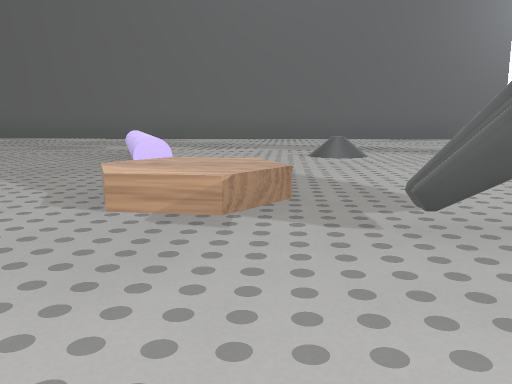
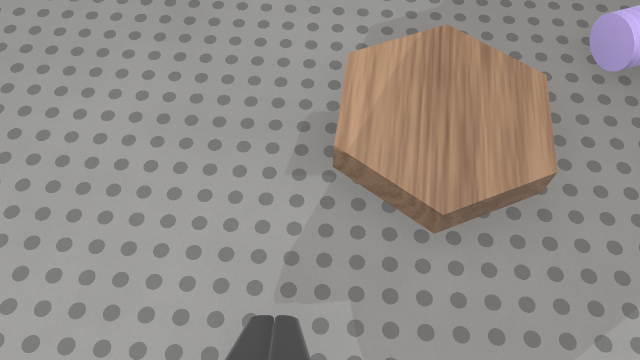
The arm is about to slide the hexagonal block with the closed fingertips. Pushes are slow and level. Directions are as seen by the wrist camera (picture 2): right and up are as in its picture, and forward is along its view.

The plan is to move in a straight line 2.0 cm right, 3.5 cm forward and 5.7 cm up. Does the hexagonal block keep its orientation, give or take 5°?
No

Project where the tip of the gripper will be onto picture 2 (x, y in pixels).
(347, 114)

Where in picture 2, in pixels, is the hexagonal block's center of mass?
(441, 120)

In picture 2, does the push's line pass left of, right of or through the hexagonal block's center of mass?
Left of it
